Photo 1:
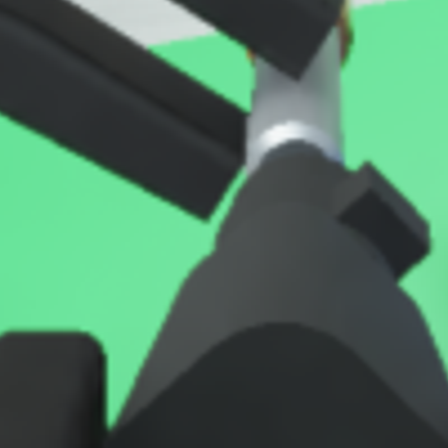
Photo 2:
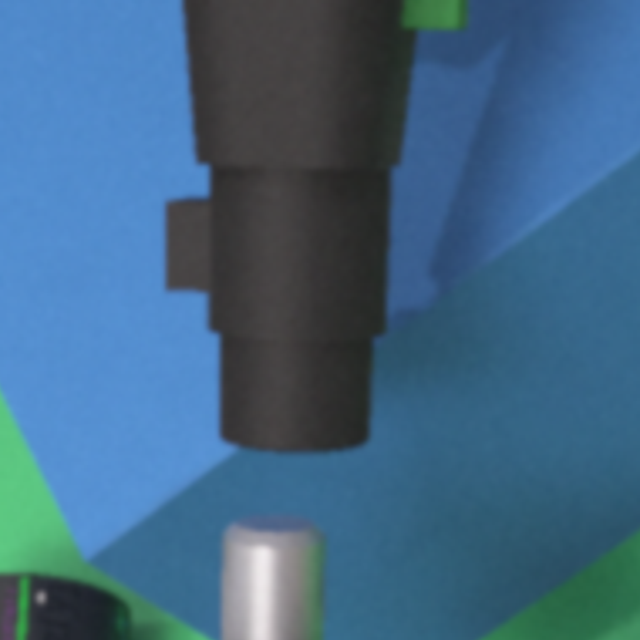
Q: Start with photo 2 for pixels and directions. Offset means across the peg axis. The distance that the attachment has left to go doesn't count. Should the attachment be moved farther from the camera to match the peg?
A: No
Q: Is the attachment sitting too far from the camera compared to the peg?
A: Yes
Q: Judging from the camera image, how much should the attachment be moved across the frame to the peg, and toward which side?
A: 1.6 mm toward the left
